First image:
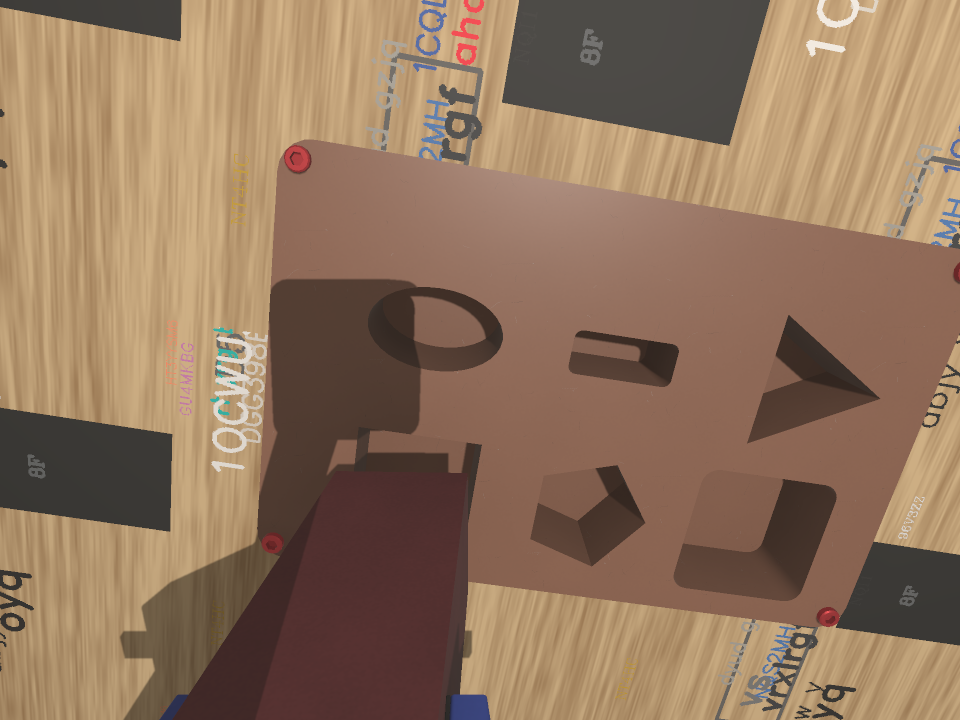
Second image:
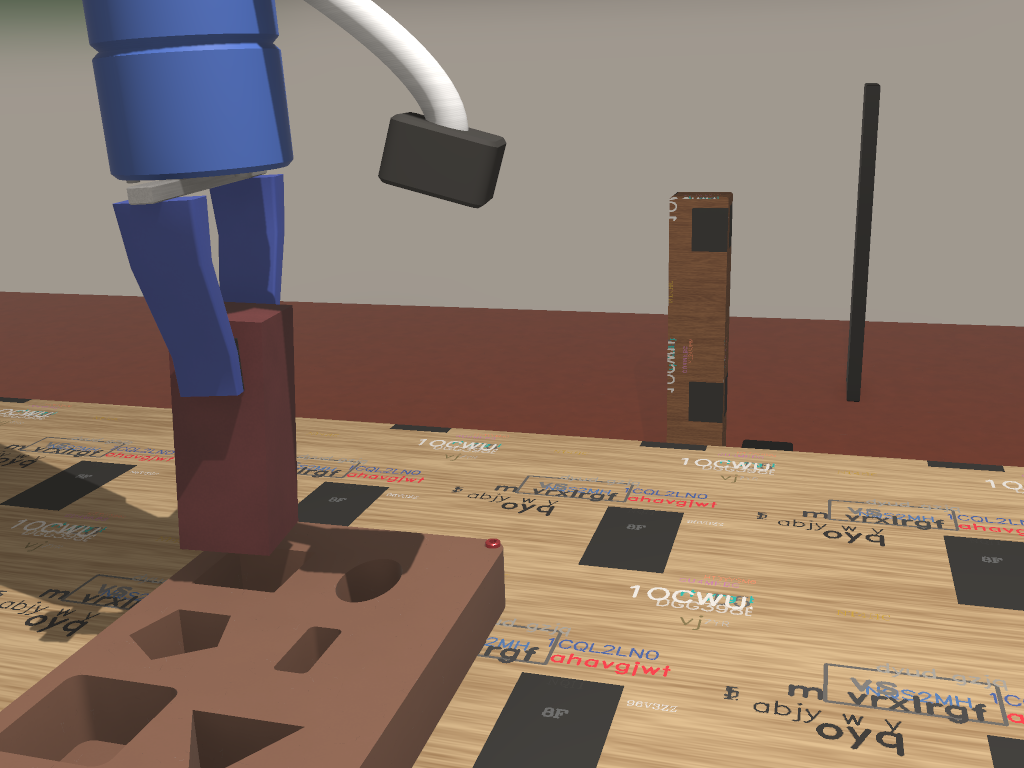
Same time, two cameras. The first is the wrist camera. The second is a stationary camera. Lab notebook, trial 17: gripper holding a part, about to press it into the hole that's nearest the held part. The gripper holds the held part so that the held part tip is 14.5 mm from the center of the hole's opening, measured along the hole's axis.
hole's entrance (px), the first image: [412, 490]
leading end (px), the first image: [403, 531]
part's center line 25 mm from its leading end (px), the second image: [239, 478]
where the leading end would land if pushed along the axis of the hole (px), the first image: [409, 504]
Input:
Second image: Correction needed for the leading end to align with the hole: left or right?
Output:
right
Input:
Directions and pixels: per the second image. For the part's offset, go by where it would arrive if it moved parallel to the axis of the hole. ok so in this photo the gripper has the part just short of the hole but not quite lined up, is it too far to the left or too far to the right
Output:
too far to the left
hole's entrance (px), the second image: [255, 567]
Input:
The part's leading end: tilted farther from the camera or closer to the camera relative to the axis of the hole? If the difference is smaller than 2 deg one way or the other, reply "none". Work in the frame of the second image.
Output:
none
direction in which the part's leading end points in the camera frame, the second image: [-0.03, 0.97, 0.25]
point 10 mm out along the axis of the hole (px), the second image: [252, 545]
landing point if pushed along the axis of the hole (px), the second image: [244, 565]
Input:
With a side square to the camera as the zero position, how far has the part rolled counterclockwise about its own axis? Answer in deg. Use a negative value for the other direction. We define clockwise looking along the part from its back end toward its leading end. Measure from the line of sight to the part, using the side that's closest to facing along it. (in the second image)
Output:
-21.5
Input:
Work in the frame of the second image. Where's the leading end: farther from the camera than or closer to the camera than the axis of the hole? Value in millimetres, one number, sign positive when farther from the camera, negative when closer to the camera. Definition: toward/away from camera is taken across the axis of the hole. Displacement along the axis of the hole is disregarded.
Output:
3.1
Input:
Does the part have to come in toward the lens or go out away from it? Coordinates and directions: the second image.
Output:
in
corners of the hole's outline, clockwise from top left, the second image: [191, 583], [238, 544], [315, 552], [274, 592]
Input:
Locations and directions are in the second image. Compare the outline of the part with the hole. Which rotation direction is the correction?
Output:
Clockwise
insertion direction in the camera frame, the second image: [0.03, 0.96, 0.28]
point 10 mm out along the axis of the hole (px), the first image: [409, 507]
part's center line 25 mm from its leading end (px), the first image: [387, 585]
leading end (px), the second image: [241, 534]
